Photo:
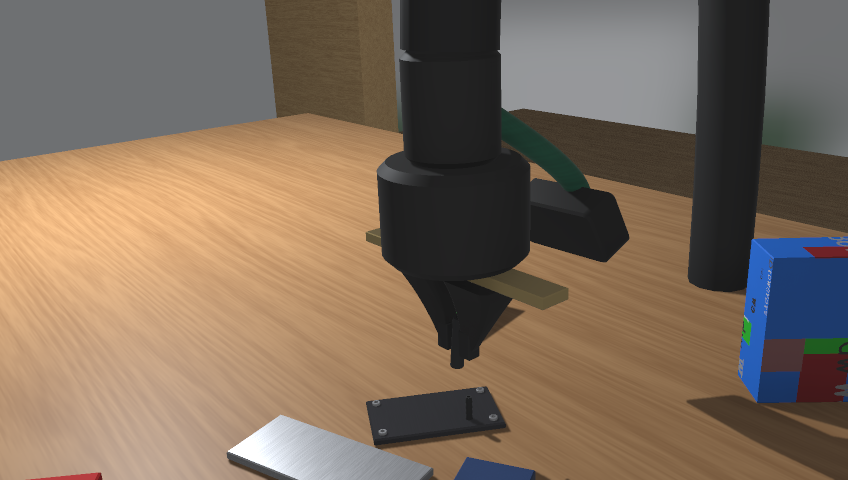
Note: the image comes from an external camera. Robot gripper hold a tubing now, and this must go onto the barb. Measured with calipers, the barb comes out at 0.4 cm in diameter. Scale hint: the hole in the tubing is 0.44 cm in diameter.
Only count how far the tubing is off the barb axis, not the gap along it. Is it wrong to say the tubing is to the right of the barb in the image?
Yes

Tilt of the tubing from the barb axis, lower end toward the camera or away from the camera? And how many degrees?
Away, 5°

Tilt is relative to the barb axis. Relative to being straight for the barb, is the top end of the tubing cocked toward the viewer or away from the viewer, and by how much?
Toward the viewer, 5°

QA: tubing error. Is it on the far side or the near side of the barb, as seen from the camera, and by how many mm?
Near side, 6.9 mm

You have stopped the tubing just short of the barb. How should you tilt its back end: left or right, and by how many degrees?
Left, 4°

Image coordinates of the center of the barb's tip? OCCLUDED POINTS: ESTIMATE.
[468, 396]

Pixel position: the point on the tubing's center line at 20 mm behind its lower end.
[458, 333]

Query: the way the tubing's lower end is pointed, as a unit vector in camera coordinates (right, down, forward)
[-0.03, 0.91, 0.41]

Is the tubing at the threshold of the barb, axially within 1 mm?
No

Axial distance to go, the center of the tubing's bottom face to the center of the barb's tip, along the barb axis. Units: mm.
23.1 mm

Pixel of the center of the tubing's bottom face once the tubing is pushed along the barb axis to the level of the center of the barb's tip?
[458, 403]

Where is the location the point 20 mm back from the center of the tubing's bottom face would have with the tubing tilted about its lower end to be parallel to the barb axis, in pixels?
[455, 331]

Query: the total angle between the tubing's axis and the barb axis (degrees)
7°
